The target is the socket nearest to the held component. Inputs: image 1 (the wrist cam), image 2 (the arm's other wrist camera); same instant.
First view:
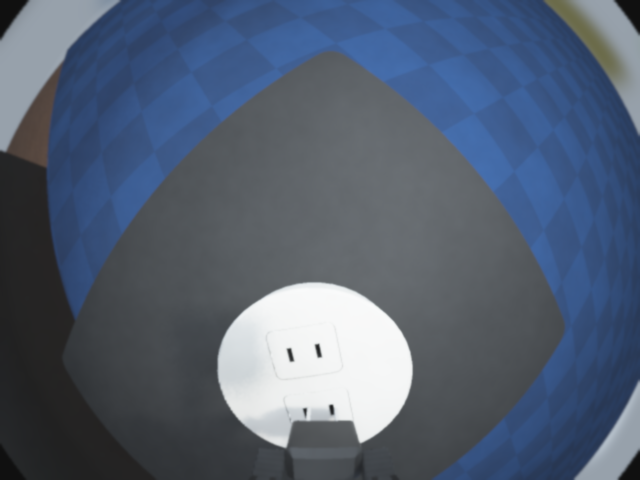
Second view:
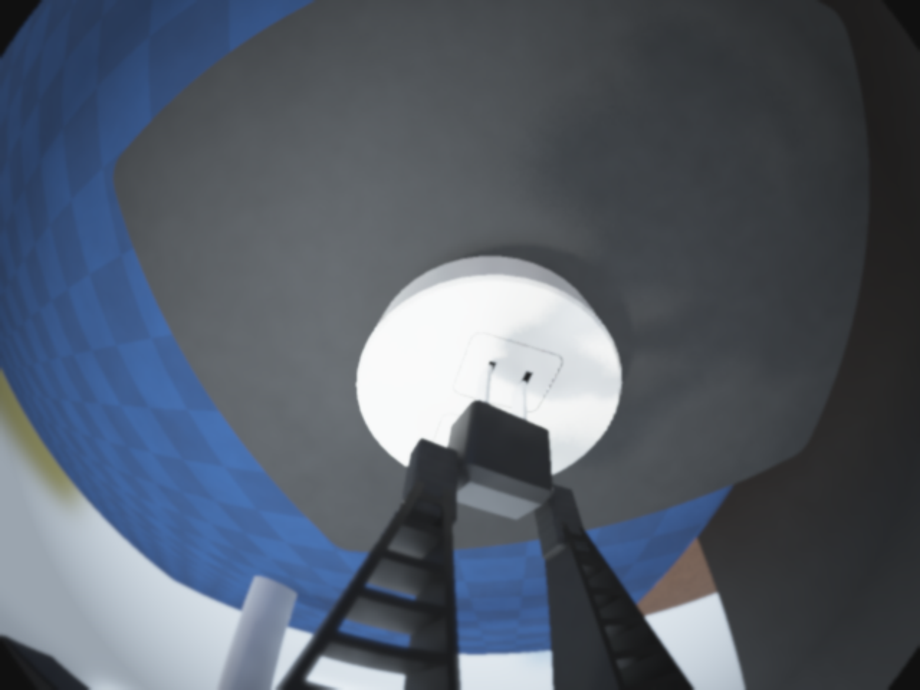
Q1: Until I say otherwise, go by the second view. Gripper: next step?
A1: Swing the held component's rear end 6 degrees to the right and 7 degrees toward the viewer, pivoting on its tip. Twist it 11 degrees anticlockwise, as seen from its rear end. Move the held component 2 mm to the right and 1 mm away from the viewer. Then guide it straight in.
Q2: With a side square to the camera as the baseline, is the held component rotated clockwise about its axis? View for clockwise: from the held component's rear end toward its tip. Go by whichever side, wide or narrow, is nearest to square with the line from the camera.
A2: Yes
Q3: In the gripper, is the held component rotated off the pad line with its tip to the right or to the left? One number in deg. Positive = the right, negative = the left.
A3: 1
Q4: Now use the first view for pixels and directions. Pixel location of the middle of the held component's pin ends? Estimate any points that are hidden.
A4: x=322, y=413
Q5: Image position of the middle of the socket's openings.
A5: x=319, y=411
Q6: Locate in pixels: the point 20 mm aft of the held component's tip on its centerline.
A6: x=323, y=434
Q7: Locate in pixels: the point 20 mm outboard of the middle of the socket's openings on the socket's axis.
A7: x=318, y=437
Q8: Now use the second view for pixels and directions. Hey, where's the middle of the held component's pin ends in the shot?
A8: x=502, y=378
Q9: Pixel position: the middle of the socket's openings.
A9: x=507, y=375
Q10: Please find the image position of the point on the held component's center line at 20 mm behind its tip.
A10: x=500, y=427
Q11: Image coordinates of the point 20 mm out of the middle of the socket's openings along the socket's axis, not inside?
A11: x=512, y=416
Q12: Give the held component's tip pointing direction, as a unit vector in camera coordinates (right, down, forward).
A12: [0.12, -0.61, 0.79]
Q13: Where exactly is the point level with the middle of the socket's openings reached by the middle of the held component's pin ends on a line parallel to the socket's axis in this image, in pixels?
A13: x=502, y=375
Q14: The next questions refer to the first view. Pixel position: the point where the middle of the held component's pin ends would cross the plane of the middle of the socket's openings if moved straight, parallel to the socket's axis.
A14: x=322, y=410
